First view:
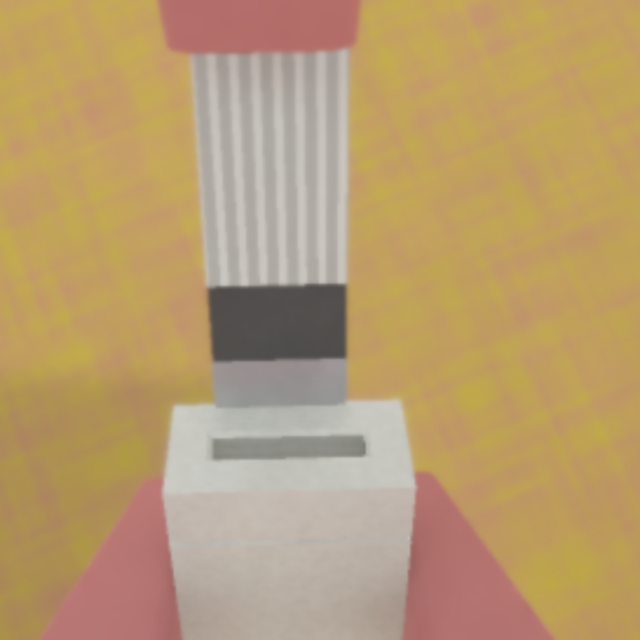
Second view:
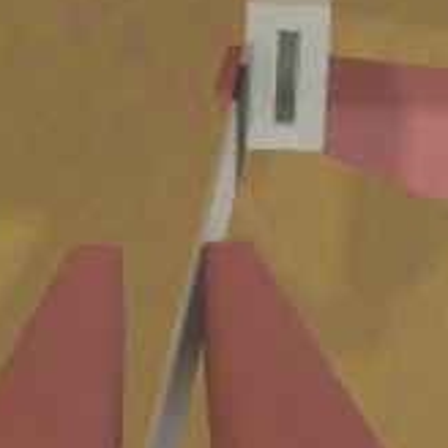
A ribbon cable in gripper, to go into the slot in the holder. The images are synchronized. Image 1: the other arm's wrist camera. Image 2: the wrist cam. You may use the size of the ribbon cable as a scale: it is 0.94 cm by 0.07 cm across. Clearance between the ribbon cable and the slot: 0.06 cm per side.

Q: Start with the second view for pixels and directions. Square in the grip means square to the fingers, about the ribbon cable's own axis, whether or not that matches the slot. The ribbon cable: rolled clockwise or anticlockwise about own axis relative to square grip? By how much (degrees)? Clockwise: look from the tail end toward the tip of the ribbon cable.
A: 0.0 degrees
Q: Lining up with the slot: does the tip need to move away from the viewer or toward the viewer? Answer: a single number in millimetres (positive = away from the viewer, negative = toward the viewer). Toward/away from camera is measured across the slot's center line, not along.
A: -0.3
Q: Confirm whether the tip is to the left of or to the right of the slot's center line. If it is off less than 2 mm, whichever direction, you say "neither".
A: Left
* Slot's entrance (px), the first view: [288, 444]
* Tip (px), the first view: [280, 403]
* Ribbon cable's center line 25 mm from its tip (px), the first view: [270, 67]
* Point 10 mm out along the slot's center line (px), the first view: [285, 332]
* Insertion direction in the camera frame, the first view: [0.02, 0.85, 0.53]
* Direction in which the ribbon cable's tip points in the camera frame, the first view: [0.02, 0.91, 0.42]
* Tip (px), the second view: [248, 84]
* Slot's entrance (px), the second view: [286, 79]
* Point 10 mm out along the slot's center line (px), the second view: [289, 141]
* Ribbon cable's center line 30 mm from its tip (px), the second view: [194, 315]
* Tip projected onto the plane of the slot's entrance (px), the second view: [248, 82]
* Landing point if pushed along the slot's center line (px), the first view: [280, 405]
